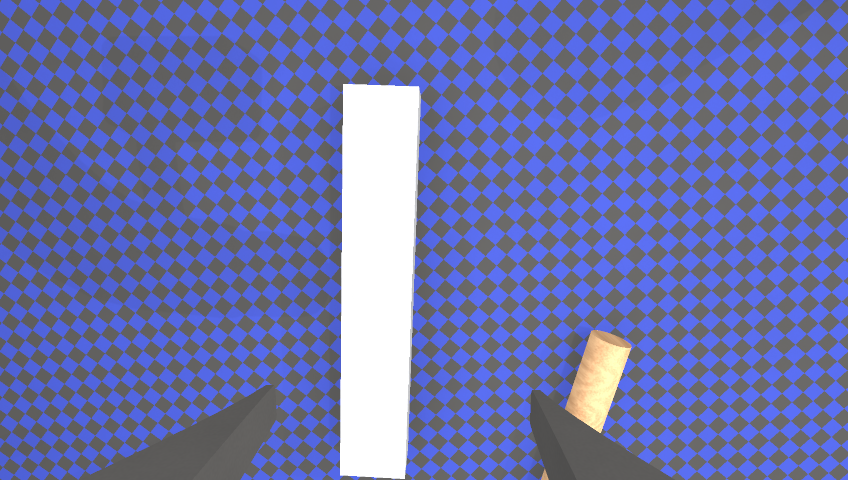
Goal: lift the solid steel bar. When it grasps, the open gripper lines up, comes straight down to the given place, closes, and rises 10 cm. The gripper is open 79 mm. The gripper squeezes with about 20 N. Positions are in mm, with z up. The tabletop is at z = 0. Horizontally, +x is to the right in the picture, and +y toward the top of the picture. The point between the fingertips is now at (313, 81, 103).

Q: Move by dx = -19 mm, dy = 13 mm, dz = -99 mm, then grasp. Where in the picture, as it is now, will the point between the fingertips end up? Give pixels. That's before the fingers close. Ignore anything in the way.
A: (382, 281)

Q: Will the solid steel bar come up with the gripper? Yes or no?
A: Yes
